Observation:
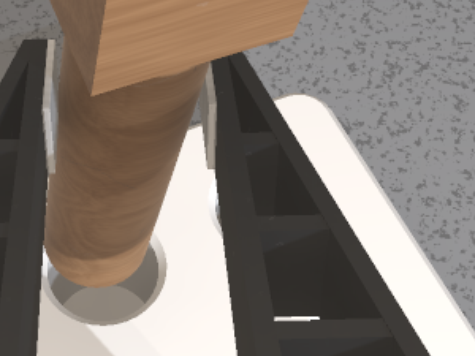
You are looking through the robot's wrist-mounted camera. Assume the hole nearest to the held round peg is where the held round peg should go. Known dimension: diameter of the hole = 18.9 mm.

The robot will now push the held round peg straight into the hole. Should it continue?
No. Tilt the held round peg's top 5° left and 7° away from the camera, pivoting on its lower end. Shift the held round peg 1 mm right. Then slide it straight in.
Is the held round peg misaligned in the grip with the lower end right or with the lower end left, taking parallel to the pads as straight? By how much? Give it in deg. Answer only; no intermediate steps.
left, 7°
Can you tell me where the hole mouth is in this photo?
(102, 265)
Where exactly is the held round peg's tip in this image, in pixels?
(95, 237)
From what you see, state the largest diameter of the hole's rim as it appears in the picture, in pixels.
112 px
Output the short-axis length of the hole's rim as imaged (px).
101 px
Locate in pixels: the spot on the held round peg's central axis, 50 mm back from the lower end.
(129, 80)
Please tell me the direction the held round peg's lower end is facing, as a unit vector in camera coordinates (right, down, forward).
[-0.09, 0.51, 0.86]
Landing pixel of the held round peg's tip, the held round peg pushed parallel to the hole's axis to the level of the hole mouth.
(96, 269)
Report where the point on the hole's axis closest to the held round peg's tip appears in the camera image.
(102, 233)
